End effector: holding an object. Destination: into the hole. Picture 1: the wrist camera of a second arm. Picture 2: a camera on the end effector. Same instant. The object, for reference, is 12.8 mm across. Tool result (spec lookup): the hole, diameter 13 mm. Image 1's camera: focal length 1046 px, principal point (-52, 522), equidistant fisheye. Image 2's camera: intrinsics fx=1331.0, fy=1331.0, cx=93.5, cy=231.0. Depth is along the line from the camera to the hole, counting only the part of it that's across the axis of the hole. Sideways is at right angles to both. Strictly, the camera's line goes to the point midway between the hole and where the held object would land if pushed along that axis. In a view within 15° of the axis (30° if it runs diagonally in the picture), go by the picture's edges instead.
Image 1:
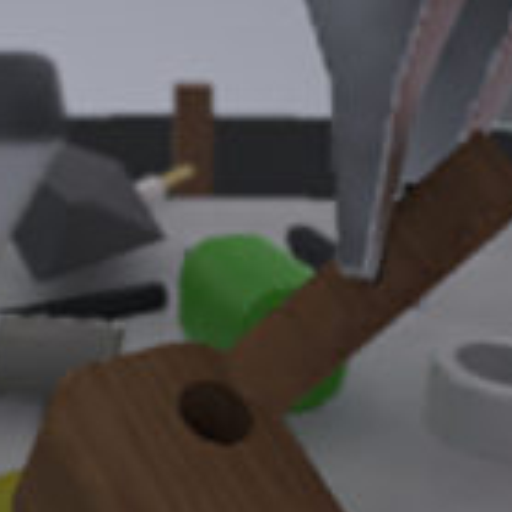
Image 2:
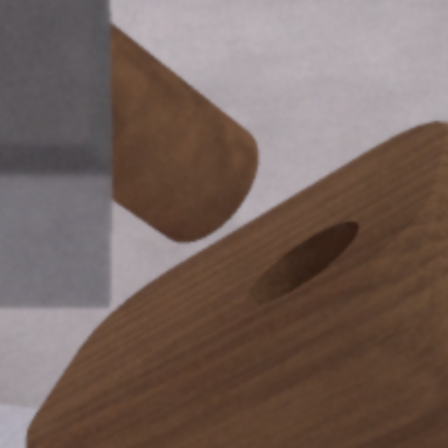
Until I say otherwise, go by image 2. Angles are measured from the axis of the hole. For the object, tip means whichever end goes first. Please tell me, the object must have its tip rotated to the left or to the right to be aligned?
To the left.

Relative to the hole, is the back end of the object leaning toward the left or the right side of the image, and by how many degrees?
Toward the left side, 13 degrees

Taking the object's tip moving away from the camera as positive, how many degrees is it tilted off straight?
28°

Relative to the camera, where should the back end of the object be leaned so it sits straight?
Away from the camera

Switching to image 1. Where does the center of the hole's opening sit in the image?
(216, 412)

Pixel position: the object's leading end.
(254, 382)

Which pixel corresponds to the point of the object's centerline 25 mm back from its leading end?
(377, 277)

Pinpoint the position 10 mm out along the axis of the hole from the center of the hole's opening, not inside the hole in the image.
(239, 374)

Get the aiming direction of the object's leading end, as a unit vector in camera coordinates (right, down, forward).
[-0.60, 0.55, 0.58]

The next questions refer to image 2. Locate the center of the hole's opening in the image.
(301, 263)

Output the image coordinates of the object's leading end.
(206, 183)

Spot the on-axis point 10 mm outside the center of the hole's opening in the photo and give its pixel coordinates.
(240, 180)

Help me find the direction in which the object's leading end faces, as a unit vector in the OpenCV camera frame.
[0.70, 0.46, 0.55]

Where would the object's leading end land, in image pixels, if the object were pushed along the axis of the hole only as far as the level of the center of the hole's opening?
(276, 278)

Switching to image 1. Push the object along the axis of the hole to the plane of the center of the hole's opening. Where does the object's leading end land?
(226, 426)
